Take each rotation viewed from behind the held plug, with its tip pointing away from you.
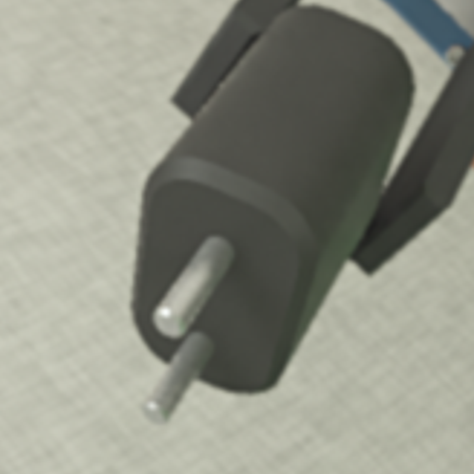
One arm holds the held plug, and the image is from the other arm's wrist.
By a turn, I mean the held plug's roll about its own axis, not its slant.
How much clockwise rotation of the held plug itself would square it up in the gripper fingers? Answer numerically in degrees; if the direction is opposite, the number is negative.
-21.8
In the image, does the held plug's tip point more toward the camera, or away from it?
toward
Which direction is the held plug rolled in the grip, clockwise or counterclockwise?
clockwise
